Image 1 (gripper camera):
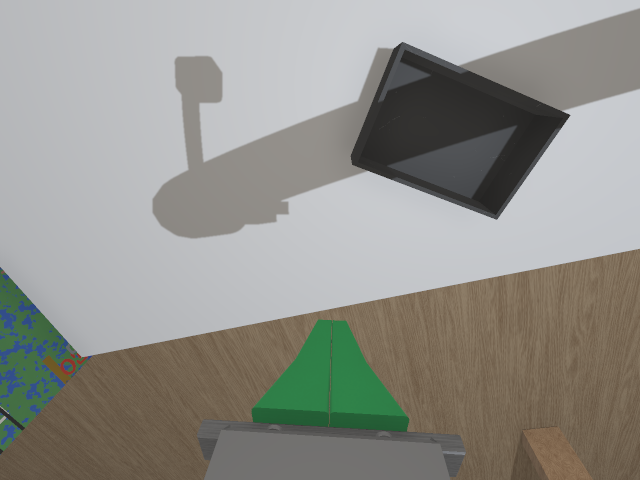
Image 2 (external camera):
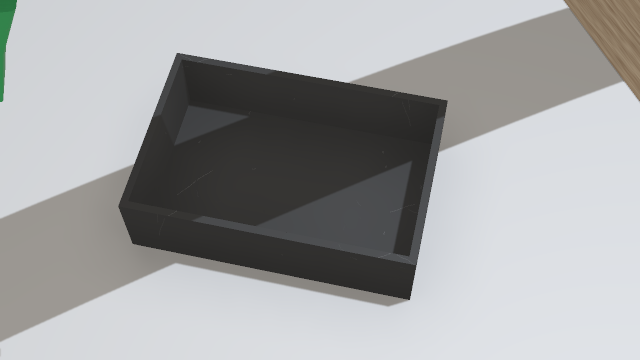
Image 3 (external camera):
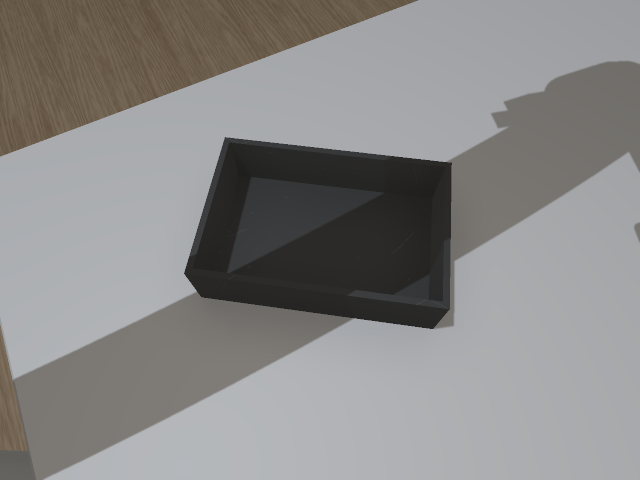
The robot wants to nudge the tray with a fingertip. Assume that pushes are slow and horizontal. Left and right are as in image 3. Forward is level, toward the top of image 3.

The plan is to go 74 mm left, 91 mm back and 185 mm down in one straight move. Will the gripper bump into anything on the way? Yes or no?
No
